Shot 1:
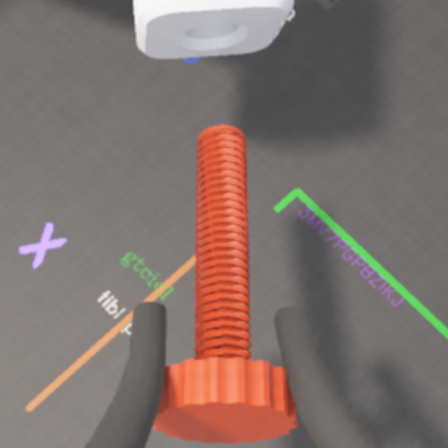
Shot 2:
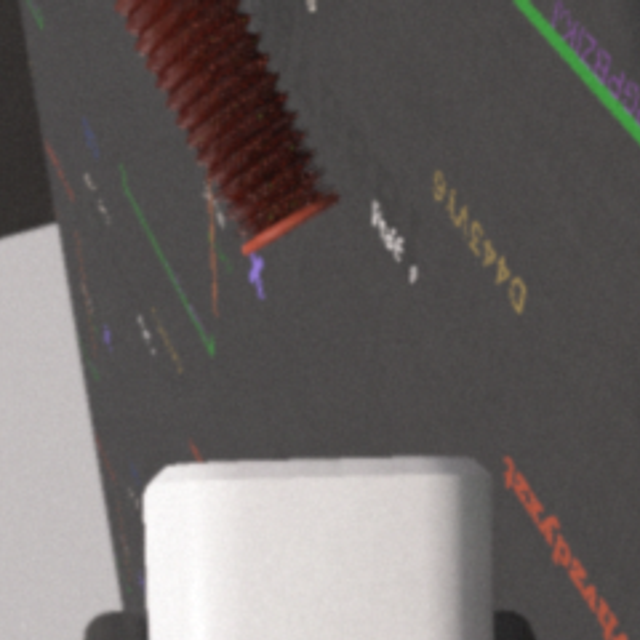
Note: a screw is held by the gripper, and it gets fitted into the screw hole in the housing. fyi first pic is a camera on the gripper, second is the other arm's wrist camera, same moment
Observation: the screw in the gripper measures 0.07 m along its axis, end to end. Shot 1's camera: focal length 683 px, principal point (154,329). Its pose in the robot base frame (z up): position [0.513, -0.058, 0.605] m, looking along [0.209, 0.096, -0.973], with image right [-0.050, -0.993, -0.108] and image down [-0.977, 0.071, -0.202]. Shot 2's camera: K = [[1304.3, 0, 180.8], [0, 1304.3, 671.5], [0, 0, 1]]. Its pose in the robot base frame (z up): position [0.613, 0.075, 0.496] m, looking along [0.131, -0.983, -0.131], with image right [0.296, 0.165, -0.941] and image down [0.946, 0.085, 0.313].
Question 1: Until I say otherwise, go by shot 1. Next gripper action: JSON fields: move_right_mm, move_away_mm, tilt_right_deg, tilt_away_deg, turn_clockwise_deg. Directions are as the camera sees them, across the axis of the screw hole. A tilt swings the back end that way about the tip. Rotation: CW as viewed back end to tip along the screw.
{"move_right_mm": -0.4, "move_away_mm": 2.4, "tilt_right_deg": 3, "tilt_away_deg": 29, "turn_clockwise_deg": 0}
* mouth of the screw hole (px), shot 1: (212,37)
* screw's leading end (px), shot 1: (221,140)
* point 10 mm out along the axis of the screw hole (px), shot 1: (215,79)
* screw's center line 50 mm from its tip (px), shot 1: (222,330)
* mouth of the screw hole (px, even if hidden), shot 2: (321,470)
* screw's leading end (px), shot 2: (293,229)
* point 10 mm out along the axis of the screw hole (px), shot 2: (319,374)
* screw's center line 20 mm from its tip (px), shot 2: (201,47)
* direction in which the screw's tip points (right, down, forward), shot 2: [0.49, 0.85, 0.22]
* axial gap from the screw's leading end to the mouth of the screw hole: 2.5 cm
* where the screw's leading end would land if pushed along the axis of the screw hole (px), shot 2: (298,470)
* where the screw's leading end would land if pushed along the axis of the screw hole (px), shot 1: (213,33)
